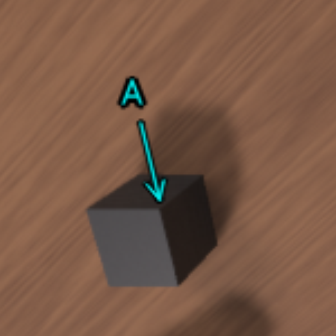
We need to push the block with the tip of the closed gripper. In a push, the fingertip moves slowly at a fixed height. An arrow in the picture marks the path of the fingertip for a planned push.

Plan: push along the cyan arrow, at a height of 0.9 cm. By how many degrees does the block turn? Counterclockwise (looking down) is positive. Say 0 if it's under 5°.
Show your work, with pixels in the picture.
The push goes from (140, 122) to (159, 199).
In the picture, it goes mostly down.
The center of mass is at (157, 228). Projected to the push's height, it's at (166, 221).
The push's line passes through the center of mass.
Pushing down, through the center of mass, slides it with almost no turn.
Answer: 0
